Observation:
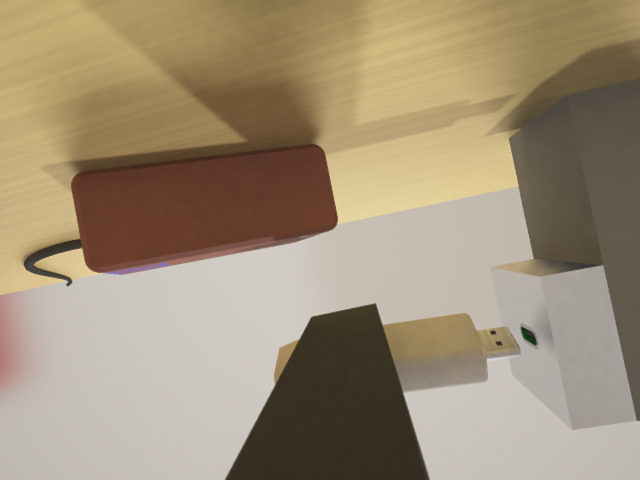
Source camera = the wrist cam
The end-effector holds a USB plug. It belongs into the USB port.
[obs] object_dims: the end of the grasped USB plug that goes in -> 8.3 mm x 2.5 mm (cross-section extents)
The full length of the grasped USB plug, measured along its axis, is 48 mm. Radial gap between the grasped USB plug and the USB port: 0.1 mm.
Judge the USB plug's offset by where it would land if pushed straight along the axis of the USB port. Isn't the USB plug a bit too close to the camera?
Yes
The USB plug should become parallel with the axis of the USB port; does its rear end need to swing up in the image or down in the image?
down
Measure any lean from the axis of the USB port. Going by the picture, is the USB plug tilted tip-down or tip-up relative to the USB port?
tip-down
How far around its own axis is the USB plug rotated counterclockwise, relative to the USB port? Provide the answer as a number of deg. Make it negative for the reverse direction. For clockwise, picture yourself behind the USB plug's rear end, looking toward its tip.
-23
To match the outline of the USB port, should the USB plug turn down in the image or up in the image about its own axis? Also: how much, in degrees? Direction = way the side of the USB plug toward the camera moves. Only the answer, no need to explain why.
23 degrees up
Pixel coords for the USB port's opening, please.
[528, 335]
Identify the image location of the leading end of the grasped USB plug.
[513, 340]
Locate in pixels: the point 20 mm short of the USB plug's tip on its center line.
[412, 354]
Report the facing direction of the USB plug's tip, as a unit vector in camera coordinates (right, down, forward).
[0.98, -0.17, -0.12]
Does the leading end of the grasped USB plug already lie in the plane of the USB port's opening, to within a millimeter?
no
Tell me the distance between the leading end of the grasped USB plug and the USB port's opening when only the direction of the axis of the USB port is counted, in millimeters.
3.5
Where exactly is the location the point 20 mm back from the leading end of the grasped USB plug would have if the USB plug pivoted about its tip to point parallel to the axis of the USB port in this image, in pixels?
[413, 357]
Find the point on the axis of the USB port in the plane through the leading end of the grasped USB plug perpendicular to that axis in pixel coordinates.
[511, 338]
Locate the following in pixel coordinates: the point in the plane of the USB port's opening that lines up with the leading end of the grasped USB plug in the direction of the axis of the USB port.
[531, 337]
